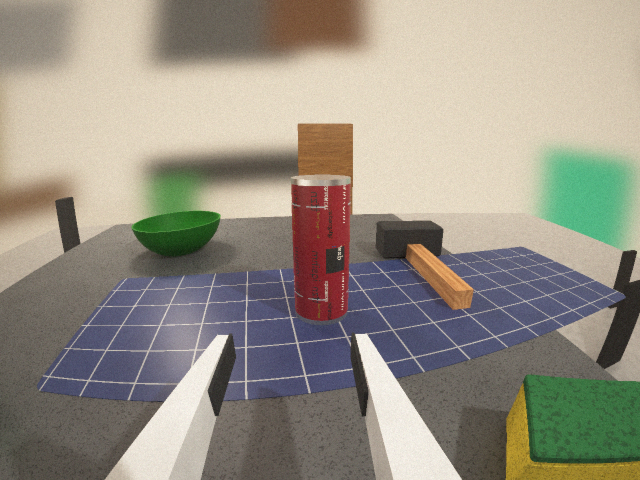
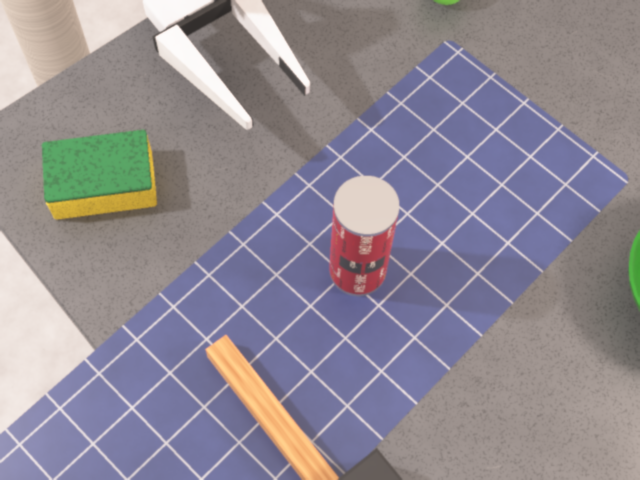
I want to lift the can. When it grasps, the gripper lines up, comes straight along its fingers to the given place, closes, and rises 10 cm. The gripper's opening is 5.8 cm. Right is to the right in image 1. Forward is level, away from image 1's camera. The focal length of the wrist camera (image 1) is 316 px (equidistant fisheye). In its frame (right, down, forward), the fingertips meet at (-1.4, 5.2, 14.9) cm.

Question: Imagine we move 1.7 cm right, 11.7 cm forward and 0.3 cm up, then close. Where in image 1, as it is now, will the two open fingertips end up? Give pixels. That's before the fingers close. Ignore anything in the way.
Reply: (289, 260) and (359, 258)

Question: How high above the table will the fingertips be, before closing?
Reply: 7.0 cm

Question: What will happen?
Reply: The fingers miss it, and close on air.

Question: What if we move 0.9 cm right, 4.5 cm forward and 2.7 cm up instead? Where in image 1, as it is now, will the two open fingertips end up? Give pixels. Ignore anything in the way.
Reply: (263, 263) and (361, 261)
